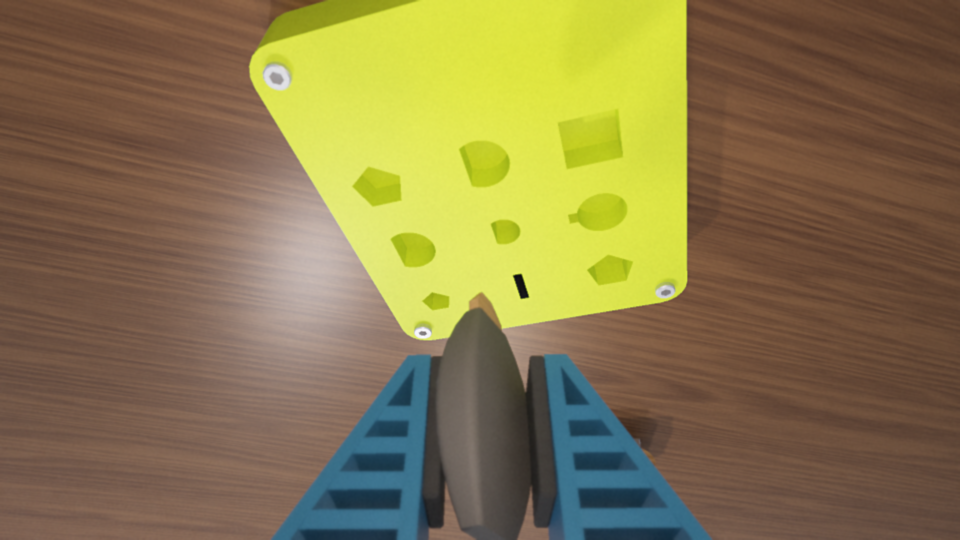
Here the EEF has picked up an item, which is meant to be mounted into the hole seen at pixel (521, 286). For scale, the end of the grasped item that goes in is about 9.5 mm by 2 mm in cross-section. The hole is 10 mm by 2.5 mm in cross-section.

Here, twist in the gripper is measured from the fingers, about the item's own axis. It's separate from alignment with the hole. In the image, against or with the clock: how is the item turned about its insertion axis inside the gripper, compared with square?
against the clock
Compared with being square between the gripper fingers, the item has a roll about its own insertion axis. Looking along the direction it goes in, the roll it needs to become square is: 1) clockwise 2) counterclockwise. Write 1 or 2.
1
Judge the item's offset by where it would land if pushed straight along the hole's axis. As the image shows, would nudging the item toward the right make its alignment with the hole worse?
No
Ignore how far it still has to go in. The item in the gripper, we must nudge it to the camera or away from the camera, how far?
Away from the camera, 28 mm.
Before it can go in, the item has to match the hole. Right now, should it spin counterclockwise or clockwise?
clockwise
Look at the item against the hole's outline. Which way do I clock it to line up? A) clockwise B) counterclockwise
A
